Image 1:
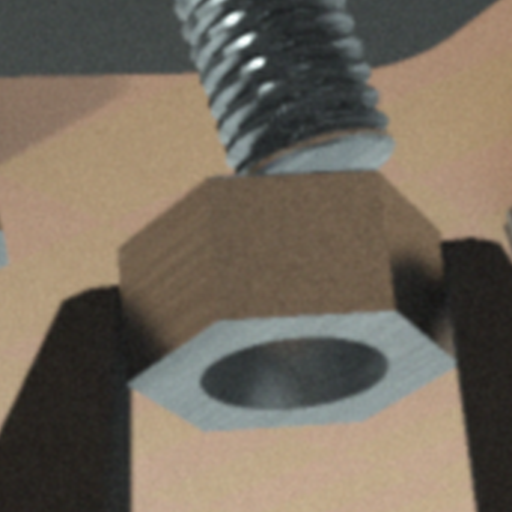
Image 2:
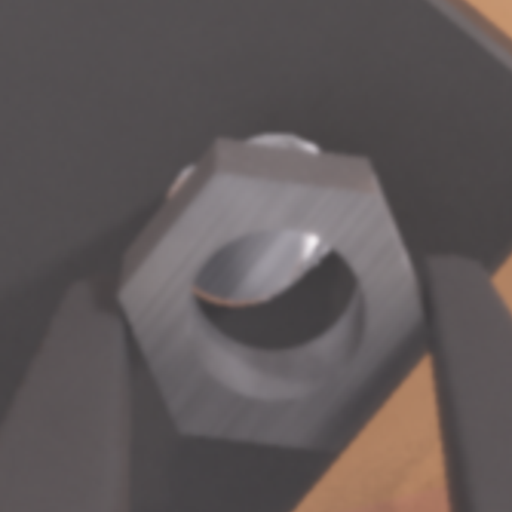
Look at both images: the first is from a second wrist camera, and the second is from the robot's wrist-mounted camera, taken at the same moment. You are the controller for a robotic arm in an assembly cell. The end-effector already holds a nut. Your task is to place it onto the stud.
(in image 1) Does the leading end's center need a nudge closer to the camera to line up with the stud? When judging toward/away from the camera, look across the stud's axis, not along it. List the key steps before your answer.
Image 1: leading end at (280, 235), stud at (318, 173)
Image 2: leading end at (274, 271), stud at (233, 231)
Let g be the gap along the axis, d the offset away from image 1's camera, and s the offset to the right in image 1
s ≈ -3.2 mm
In image 1 it looks 2.6 mm out along the axis: 0.95 g + 0.3 d = 2.6
In image 2 it looks 3.4 mm across the axis (down is positive): -0.87 d - 0.49 s = 3.4
Solving: g = 3.4 mm, d = -2.1 mm
So: No
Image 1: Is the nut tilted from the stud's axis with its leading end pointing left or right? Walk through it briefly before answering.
Leading end at (280, 235)
10 mm back along its center line: (297, 400)
If it were straight, that would be at (335, 400)
The difference has a component of 35.5 px left
At about 18.16 px/mm, that's 35.5 / 18.16 = 2.0 mm
Its back end leans asin(2.0 / 10) = 12° that way, so its leading end points right
So: Right
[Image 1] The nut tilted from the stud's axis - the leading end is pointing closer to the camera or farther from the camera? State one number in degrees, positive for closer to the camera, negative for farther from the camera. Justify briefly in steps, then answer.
If it were straight, the nut would be seen about 74° from end-on
It's seen about 65° from end-on
Its back end leans 74 - 65 = 9° closer to the camera, so its leading end points farther from the camera
So: -9
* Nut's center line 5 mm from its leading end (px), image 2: (275, 296)
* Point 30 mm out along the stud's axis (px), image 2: (105, 310)
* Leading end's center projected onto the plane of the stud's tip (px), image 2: (284, 263)
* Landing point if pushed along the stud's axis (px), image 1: (262, 181)
